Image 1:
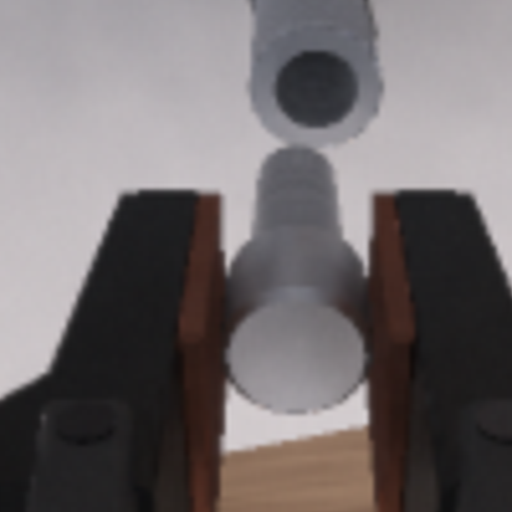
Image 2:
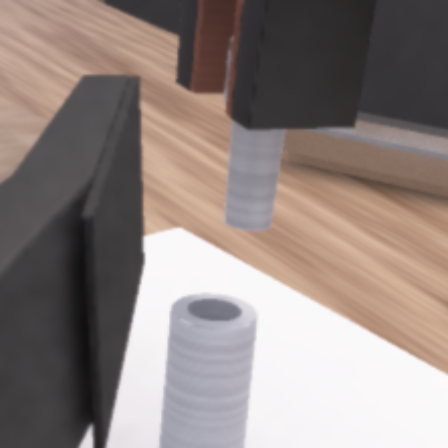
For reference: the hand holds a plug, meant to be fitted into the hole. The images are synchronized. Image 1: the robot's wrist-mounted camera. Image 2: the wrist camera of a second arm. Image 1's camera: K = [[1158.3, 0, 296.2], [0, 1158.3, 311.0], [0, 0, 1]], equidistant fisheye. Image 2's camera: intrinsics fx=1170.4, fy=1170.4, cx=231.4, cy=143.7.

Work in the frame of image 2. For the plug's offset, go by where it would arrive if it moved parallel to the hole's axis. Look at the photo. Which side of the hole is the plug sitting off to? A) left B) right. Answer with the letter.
B

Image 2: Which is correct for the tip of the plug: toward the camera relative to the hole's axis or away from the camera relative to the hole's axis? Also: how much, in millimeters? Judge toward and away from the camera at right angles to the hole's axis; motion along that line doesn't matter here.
Toward, 0.9 mm
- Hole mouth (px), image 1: x=316, y=89
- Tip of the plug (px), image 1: x=296, y=180
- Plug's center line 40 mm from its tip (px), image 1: x=296, y=358
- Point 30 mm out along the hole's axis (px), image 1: x=323, y=179
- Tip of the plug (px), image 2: x=247, y=222
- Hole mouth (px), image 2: x=214, y=309
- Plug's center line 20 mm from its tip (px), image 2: x=257, y=132
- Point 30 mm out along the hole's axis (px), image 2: x=226, y=179
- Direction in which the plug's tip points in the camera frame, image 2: [-0.10, 0.96, 0.27]
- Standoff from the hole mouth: 21.1 mm
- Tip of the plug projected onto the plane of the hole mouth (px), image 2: x=238, y=313
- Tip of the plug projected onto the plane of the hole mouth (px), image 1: x=294, y=117
